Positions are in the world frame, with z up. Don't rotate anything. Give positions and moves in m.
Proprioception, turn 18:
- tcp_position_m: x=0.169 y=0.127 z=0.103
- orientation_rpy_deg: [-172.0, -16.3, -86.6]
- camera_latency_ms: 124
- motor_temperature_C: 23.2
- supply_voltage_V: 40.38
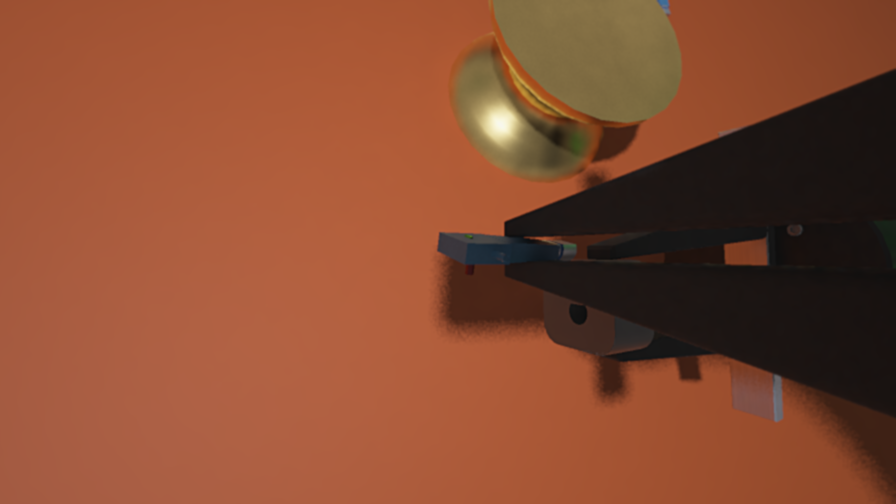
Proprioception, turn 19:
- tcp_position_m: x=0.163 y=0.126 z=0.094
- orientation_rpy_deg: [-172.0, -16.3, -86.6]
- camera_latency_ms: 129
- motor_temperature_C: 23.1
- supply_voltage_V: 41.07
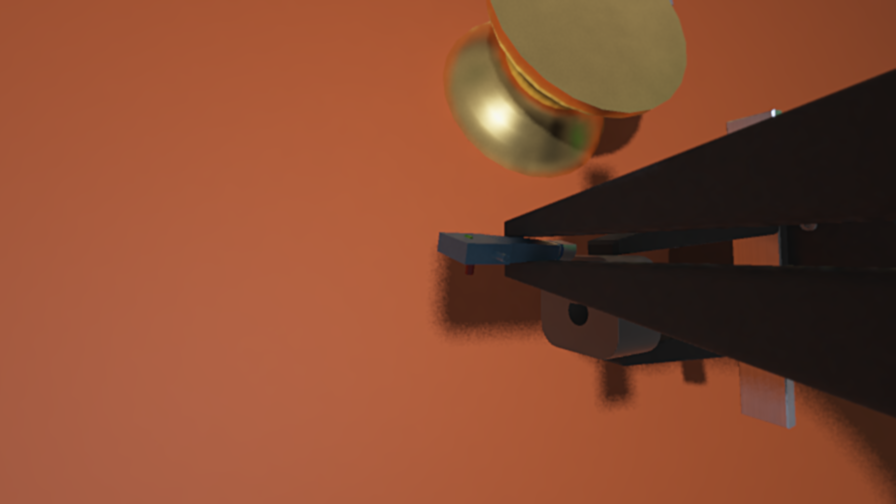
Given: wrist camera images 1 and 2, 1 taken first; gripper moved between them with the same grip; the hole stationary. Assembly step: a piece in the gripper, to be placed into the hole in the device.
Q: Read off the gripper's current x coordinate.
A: 0.163 m

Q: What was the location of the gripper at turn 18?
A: x=0.169 y=0.127 z=0.103

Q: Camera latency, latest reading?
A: 129 ms

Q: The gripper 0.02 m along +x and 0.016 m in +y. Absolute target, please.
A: x=0.183 y=0.142 z=0.094
